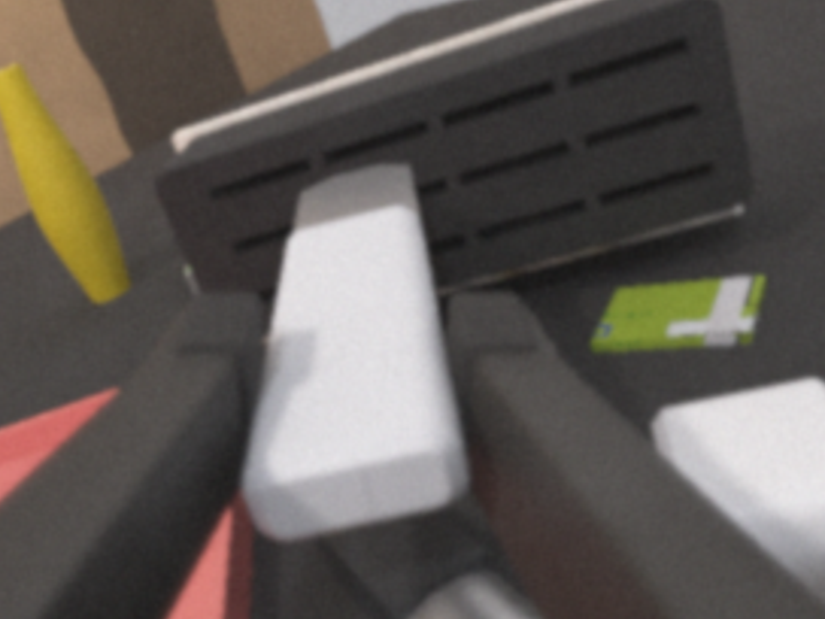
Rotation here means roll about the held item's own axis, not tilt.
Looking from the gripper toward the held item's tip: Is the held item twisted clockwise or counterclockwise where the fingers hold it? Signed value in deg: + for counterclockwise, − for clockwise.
14.7

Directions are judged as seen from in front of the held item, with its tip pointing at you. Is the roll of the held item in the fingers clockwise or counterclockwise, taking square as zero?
Clockwise

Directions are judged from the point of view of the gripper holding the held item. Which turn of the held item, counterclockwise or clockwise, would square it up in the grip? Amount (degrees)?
Clockwise, 14.7°

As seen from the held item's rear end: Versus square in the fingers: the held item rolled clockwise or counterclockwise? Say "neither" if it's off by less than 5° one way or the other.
Counterclockwise
